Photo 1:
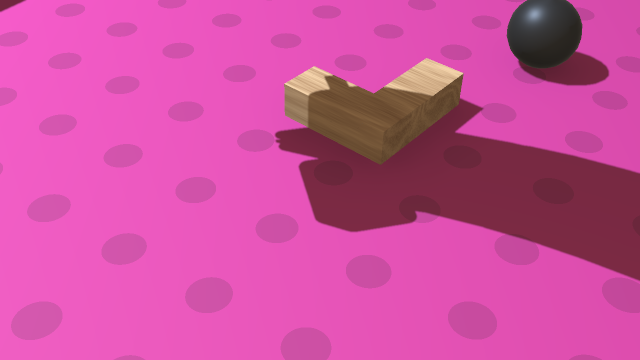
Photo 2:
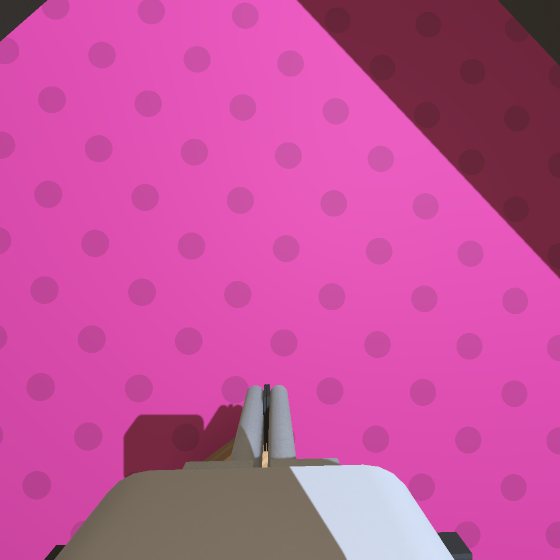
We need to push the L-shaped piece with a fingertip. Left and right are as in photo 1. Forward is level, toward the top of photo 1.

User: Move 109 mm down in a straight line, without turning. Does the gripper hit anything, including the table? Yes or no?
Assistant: Yes
